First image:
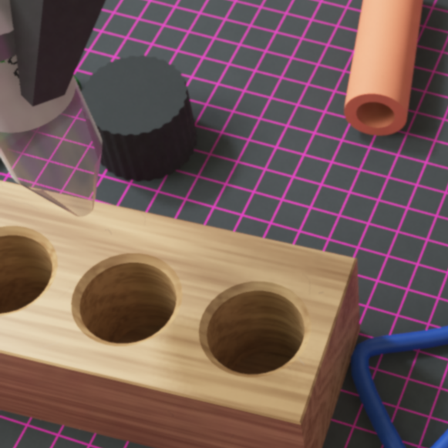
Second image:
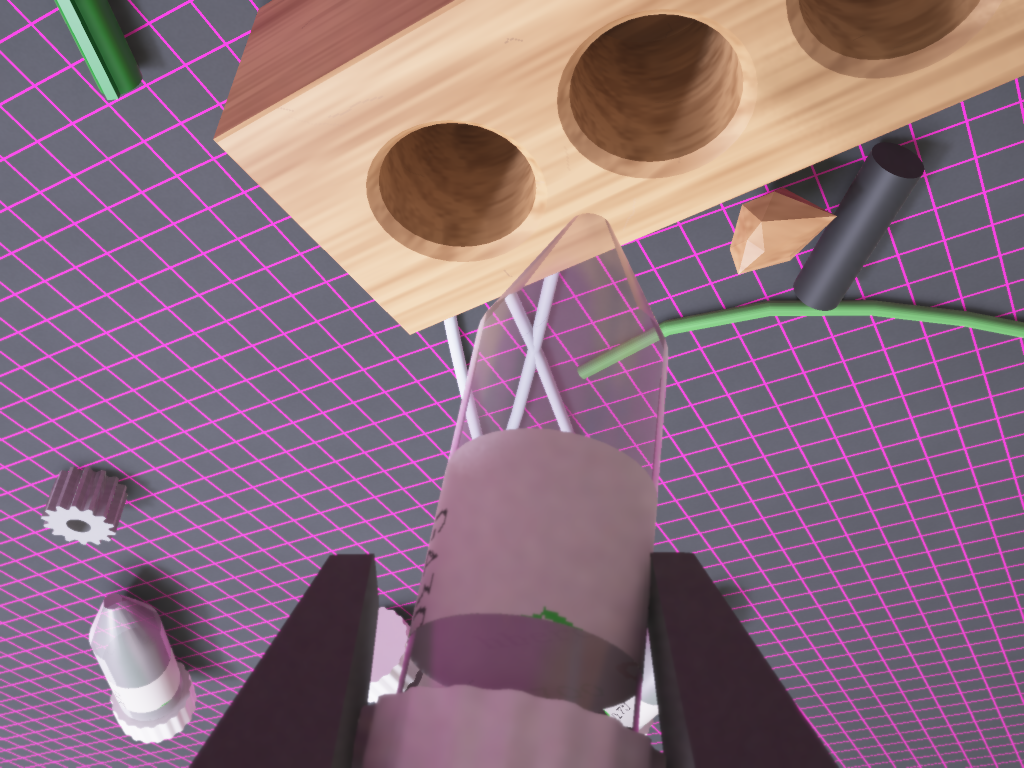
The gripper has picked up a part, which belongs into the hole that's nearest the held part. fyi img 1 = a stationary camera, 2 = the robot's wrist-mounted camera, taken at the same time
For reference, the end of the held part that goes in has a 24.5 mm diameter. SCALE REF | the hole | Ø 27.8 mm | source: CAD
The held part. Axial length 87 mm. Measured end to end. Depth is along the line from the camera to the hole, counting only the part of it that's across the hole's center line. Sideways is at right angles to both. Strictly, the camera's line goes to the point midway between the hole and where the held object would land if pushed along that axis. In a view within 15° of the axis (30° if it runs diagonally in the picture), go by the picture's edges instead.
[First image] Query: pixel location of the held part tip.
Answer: (82, 208)
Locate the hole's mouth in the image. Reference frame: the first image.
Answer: (126, 298)
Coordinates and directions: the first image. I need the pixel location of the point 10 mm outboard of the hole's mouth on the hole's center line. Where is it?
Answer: (120, 279)
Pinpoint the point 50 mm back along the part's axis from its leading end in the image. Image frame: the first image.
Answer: (15, 74)
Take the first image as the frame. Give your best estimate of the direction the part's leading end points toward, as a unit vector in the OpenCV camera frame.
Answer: [0.11, 0.59, 0.80]
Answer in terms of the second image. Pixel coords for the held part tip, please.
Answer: (589, 229)
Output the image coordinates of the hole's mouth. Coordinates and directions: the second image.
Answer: (656, 99)
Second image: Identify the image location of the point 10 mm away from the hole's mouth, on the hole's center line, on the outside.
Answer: (660, 138)
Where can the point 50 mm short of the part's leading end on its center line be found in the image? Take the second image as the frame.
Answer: (542, 542)
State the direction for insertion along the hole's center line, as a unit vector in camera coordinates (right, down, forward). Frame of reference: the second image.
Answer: [0.03, -0.76, 0.65]
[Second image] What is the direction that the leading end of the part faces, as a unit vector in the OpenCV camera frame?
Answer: [0.15, -0.79, 0.60]
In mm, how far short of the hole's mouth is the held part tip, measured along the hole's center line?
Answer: 32 mm
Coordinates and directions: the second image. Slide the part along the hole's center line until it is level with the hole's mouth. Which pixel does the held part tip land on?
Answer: (586, 94)
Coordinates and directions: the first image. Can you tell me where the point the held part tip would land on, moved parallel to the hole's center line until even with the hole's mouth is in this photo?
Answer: (106, 273)
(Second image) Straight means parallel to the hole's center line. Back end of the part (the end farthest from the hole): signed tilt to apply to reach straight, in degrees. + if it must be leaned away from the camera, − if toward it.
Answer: -2°
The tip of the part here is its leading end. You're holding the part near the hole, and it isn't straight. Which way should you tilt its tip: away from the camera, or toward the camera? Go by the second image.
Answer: away
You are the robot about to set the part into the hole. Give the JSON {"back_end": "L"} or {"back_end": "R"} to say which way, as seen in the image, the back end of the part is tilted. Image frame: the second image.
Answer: {"back_end": "L"}
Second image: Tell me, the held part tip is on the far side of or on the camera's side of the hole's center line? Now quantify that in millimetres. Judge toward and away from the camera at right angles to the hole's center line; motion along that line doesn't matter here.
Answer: camera's side, 2 mm
